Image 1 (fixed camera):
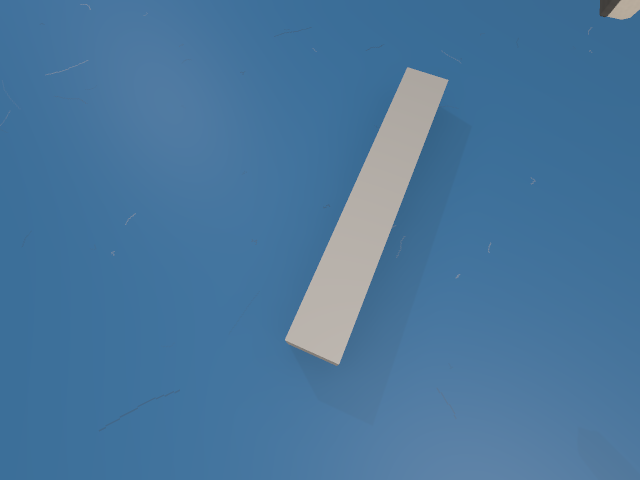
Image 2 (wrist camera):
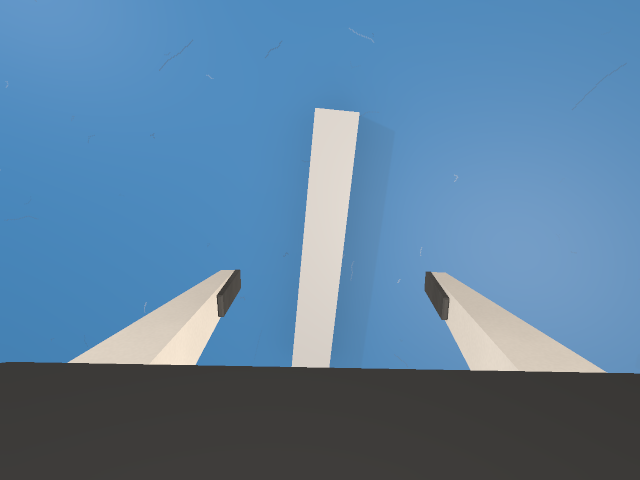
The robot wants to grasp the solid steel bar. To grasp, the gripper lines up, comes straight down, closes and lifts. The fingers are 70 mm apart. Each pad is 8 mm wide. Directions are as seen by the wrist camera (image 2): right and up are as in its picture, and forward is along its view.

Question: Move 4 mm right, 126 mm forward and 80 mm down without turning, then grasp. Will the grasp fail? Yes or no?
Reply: Yes

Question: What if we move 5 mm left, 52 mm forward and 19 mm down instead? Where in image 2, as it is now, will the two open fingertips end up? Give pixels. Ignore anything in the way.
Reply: (250, 305) and (386, 307)

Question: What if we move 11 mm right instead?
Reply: (270, 278) and (454, 280)

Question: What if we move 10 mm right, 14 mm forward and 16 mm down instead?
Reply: (271, 313) and (439, 315)

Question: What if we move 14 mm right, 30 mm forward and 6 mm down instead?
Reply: (283, 286) and (437, 288)
